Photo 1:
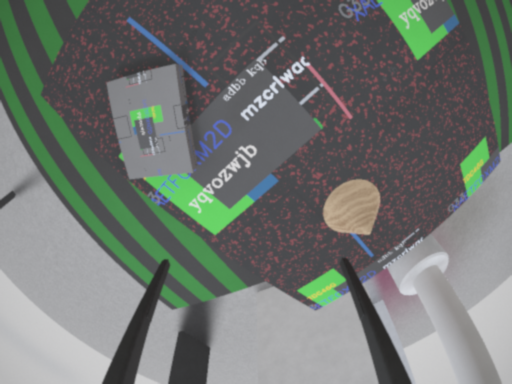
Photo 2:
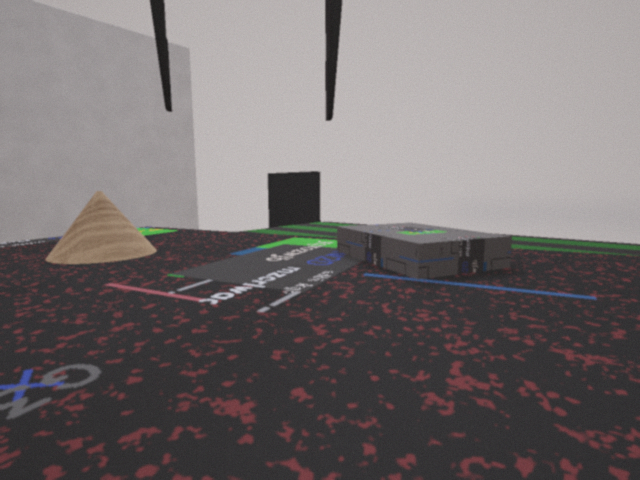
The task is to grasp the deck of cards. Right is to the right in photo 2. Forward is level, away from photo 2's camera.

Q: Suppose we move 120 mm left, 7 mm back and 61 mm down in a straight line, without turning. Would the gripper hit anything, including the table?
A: No.
